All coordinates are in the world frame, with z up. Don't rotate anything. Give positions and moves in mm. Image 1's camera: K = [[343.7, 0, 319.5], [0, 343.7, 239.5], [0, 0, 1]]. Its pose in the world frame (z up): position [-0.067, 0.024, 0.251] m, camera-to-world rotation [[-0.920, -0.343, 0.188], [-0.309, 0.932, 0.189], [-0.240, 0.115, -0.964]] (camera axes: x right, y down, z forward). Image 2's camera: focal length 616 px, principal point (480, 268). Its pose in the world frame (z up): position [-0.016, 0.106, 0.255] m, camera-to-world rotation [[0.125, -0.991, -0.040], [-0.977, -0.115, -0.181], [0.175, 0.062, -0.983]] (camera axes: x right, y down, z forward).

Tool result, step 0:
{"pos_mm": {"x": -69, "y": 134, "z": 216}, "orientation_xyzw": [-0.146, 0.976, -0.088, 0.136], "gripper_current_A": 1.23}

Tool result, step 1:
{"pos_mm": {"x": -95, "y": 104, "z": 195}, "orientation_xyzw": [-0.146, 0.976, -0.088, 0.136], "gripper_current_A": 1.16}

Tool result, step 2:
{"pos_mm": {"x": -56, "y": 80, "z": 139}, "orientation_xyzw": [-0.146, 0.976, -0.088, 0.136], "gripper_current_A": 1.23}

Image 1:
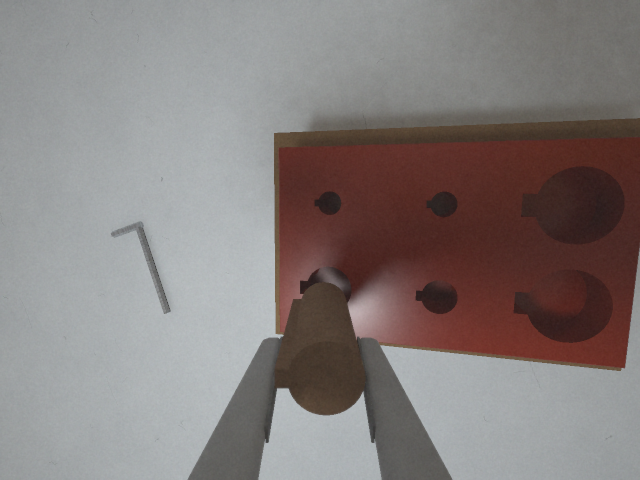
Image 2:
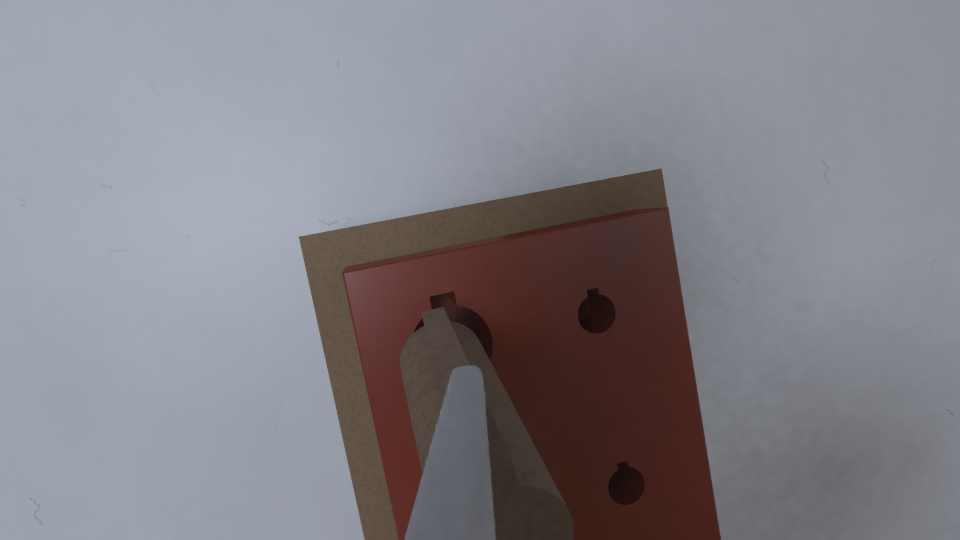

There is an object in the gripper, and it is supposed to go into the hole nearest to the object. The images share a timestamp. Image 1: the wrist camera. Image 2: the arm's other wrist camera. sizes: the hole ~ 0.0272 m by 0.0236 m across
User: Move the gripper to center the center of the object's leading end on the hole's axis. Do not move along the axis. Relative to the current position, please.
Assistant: {"x": 2, "y": -4, "z": 0}
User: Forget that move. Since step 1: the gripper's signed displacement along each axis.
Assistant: {"x": 39, "y": -24, "z": -56}
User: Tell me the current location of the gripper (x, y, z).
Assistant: {"x": -56, "y": 80, "z": 139}
